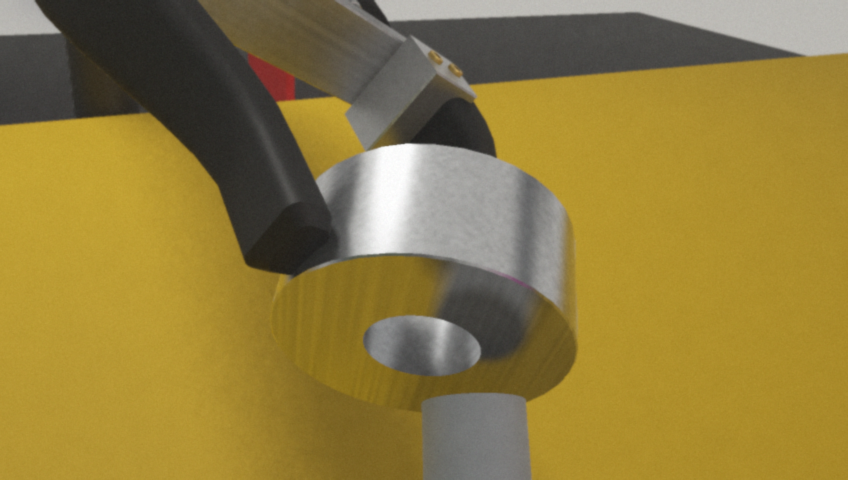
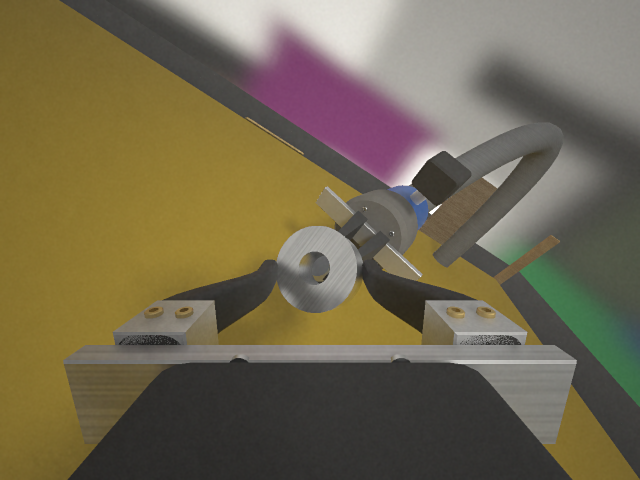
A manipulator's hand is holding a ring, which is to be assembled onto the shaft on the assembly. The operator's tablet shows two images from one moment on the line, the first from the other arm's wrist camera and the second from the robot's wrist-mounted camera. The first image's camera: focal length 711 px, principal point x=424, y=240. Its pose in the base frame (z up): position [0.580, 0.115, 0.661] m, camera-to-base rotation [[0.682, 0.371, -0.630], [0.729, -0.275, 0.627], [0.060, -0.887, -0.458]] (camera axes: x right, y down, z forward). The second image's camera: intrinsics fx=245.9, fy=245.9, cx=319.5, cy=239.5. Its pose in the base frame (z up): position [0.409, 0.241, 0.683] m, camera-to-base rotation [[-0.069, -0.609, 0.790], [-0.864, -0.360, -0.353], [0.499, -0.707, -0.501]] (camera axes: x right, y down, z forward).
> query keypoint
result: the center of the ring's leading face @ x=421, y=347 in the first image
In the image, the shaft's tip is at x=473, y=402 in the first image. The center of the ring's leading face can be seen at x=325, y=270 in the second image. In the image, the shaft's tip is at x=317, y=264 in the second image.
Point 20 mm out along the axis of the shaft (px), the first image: x=467, y=276
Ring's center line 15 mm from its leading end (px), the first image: x=431, y=268
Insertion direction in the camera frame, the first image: [0.02, 0.93, -0.38]
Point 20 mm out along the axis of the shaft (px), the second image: x=315, y=258
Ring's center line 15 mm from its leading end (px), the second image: x=317, y=268
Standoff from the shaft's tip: 0.008 m
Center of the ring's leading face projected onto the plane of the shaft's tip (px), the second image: x=326, y=272
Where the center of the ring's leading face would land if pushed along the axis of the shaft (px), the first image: x=422, y=402

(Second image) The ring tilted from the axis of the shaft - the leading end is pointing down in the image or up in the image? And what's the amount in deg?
4 degrees up

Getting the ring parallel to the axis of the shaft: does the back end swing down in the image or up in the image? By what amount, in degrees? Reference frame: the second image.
4 degrees up

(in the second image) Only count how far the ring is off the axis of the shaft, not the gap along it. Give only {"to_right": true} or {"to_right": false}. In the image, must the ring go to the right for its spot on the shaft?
{"to_right": false}

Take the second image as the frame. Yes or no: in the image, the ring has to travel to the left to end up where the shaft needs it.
Yes

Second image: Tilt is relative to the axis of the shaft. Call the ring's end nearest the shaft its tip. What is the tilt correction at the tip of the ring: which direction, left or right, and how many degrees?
Left, 17°

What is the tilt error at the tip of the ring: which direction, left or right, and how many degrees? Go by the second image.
Right, 17°

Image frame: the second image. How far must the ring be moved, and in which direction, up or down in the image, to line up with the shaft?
5 mm up

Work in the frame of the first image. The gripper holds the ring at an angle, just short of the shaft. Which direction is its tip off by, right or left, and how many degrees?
Left, 7 degrees
